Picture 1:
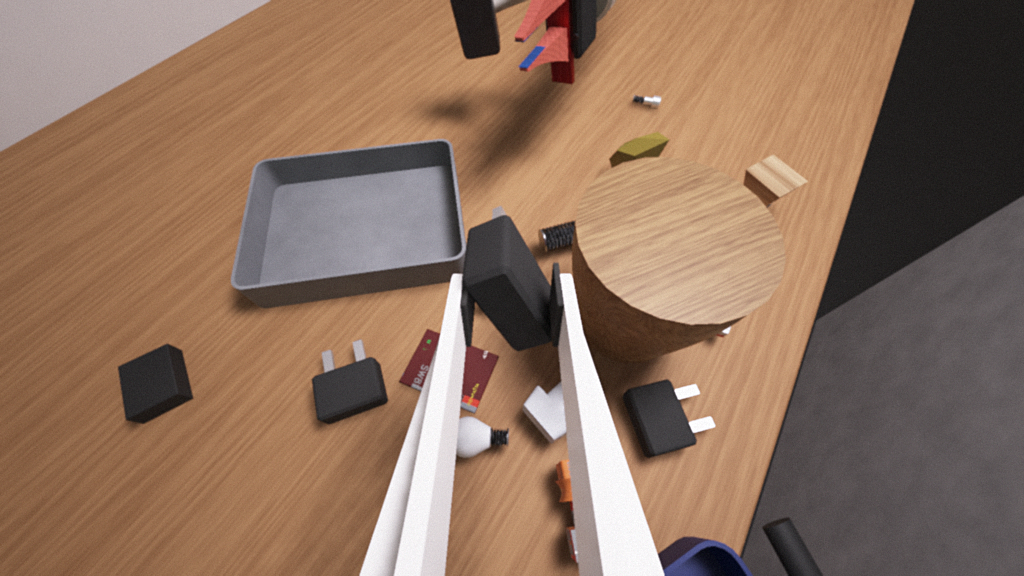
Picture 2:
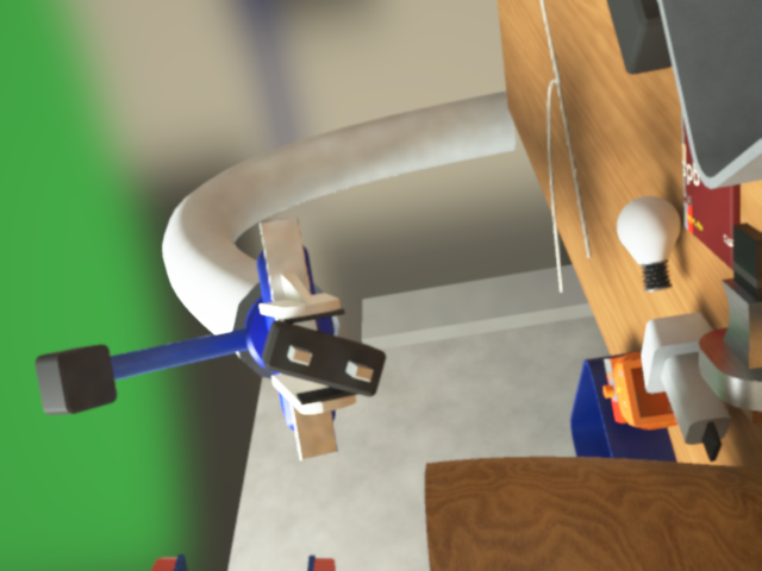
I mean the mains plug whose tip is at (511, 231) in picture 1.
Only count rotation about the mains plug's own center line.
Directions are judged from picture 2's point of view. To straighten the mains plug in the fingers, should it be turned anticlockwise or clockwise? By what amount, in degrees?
anticlockwise, 26 deg

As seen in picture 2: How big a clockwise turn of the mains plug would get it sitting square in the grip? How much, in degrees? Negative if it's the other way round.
-26

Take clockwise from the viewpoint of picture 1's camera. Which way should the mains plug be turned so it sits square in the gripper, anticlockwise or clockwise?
clockwise
